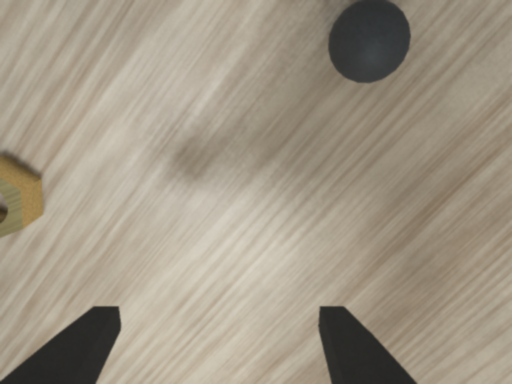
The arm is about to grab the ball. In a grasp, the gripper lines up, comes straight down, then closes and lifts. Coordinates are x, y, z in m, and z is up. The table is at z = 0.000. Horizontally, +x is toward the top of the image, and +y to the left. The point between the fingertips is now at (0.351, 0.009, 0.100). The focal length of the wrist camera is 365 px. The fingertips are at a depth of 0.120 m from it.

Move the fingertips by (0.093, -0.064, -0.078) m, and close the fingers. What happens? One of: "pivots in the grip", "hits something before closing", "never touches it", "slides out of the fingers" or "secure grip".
secure grip

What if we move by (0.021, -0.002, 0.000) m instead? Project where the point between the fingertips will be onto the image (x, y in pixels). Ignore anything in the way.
(223, 258)

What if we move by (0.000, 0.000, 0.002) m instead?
(219, 320)

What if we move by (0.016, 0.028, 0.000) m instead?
(127, 274)

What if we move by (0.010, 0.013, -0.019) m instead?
(187, 261)

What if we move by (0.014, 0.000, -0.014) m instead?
(220, 255)

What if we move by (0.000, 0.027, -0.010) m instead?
(144, 298)

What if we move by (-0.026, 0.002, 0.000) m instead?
(215, 378)
